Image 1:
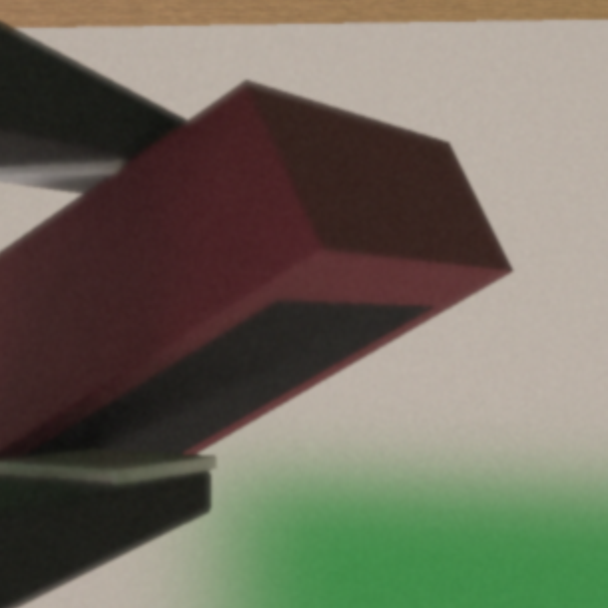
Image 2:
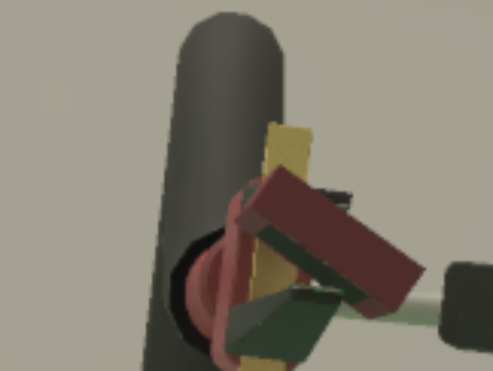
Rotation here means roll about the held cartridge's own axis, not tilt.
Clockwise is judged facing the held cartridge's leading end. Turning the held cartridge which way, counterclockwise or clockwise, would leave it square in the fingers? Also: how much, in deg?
28.5° counterclockwise
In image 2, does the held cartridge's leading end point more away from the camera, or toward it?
Toward
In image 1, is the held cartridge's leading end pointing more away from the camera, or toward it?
Away
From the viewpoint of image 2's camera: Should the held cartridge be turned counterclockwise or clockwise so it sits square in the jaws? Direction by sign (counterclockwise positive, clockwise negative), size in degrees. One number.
28.5
